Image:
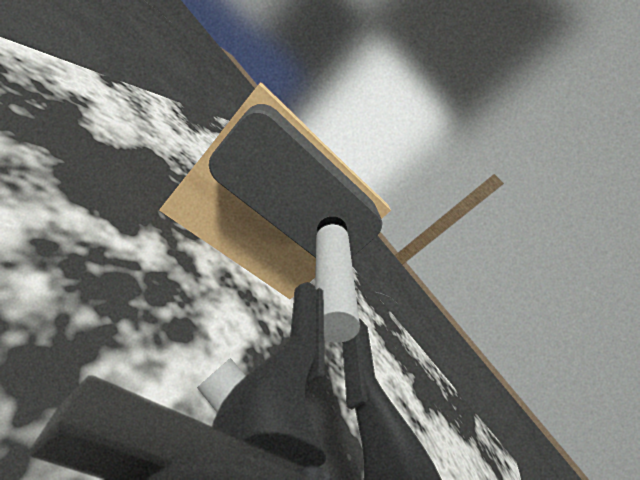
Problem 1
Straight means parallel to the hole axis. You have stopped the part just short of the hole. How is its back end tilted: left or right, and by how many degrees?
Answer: Left, 3°
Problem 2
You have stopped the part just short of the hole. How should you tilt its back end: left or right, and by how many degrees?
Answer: Right, 3°
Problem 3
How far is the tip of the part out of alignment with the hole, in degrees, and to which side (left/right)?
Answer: 3 degrees, right
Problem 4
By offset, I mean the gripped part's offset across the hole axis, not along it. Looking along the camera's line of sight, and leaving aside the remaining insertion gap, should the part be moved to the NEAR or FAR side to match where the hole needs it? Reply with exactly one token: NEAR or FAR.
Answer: FAR
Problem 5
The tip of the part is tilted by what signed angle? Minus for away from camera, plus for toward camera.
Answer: +3°
